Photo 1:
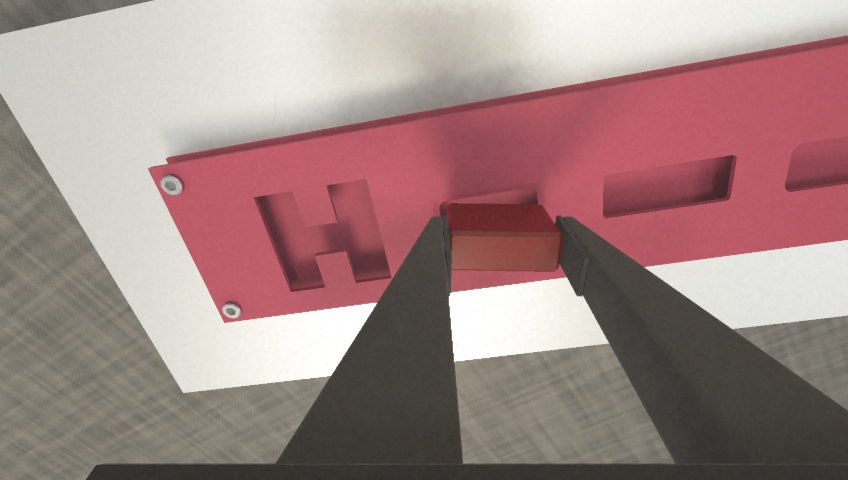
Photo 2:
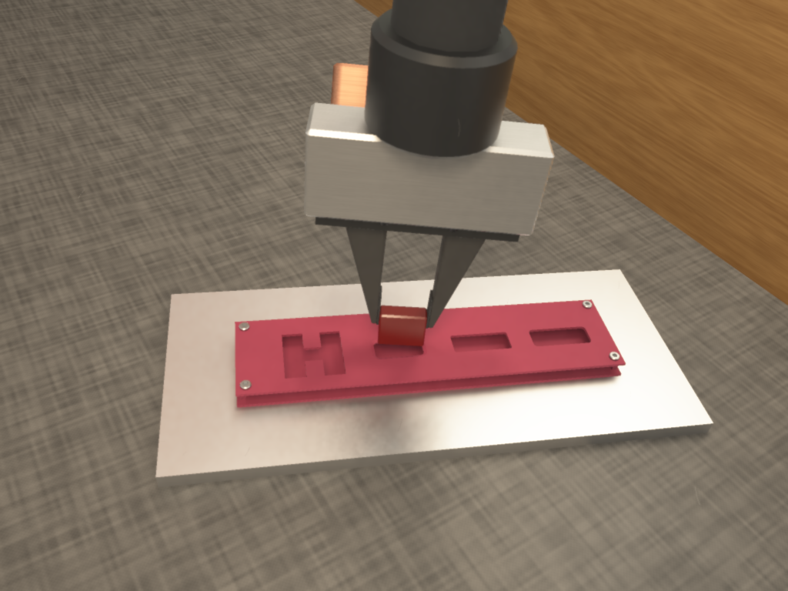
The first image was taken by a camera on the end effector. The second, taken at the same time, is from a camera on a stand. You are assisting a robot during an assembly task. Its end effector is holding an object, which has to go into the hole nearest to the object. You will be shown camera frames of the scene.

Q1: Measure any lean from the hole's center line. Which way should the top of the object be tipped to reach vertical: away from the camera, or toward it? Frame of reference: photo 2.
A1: toward
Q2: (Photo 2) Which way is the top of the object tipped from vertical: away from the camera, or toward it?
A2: away
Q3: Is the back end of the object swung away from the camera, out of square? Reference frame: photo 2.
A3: Yes
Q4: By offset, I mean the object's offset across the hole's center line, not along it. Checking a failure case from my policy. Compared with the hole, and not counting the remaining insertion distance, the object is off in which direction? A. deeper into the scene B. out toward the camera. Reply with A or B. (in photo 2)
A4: A
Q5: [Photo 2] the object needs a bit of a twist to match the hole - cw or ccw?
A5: ccw
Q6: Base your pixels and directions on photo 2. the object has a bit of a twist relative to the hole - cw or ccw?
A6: cw
